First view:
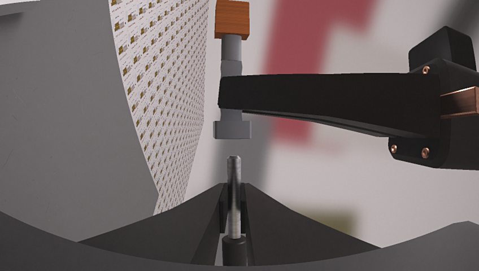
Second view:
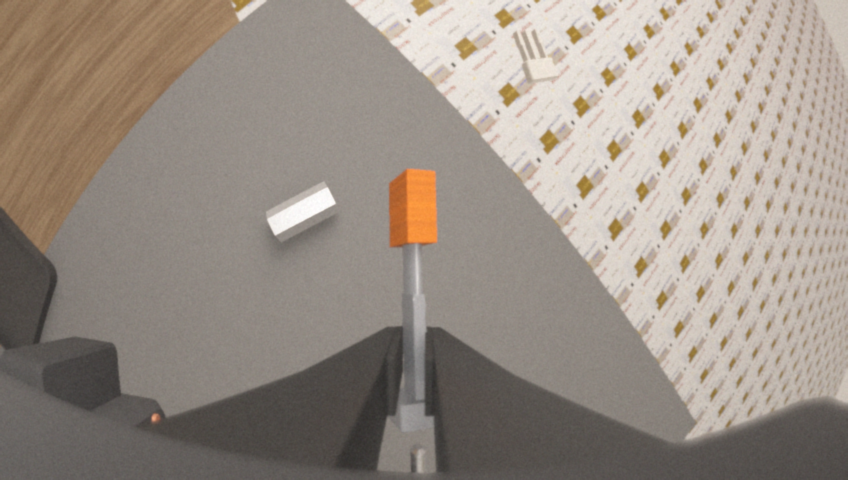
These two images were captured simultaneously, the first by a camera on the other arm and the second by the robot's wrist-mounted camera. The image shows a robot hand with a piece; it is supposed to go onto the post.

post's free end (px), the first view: (233, 155)
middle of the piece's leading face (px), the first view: (231, 138)
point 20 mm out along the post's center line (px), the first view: (233, 117)
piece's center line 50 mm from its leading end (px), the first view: (231, 46)
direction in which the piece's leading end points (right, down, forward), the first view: [0.00, 1.00, 0.04]
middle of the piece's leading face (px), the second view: (416, 419)
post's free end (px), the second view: (417, 446)
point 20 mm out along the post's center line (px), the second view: (416, 389)
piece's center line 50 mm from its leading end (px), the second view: (412, 264)
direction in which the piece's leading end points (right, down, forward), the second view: [0.02, 1.00, -0.09]
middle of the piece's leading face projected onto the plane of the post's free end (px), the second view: (416, 444)
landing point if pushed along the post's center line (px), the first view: (231, 155)

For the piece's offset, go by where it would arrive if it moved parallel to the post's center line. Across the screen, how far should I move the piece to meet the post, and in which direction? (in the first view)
1 mm to the right

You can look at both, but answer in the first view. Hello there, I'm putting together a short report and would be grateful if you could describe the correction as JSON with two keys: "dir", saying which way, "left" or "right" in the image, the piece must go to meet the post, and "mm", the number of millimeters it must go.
{"dir": "right", "mm": 1}

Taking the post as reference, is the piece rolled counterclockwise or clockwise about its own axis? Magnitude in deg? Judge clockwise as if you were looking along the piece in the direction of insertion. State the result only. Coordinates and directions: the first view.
counterclockwise, 11°

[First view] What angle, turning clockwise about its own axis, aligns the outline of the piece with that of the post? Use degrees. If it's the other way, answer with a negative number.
11

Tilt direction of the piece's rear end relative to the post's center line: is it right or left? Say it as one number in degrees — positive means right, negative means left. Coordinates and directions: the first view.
0

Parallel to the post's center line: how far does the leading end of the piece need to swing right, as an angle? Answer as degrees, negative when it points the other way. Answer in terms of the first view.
0

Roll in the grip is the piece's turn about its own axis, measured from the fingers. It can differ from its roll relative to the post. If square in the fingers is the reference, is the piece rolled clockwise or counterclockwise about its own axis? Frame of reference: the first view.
counterclockwise
